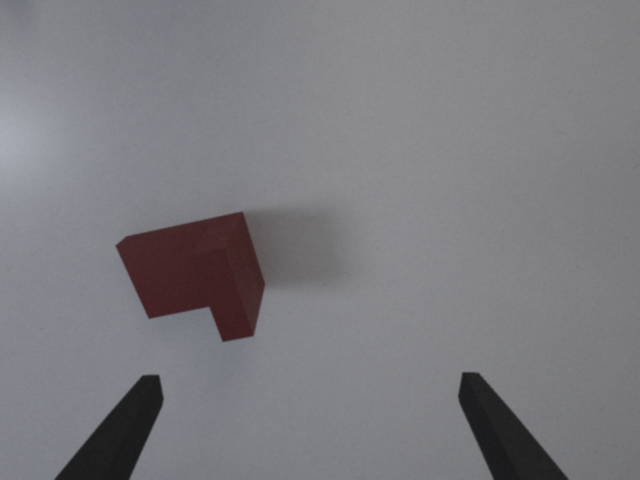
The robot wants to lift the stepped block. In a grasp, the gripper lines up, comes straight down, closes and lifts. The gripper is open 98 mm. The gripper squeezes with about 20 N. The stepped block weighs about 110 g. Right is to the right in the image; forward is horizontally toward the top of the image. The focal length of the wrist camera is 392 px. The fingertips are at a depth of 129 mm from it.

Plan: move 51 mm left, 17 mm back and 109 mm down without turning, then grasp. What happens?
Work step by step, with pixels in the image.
Open fingertips: (144, 276) and (308, 275)
Their height above the table: 36 mm
Way in: clear.
The fingers overlap it by 25 mm from their tips.
Width at the pads: 21 mm
Once gripped, the pads press on it head-on.
Weight: about 110 g
Center of mass: (207, 270), 19 mm horizontally from the middle of where it's gripped
The pads can hold that.
Answer: It's held firmly, and lifts cleanly.

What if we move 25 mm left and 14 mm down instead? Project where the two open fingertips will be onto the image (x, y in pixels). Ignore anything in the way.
(104, 359) and (377, 357)

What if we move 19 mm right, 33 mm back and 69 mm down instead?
(254, 338) and (441, 337)
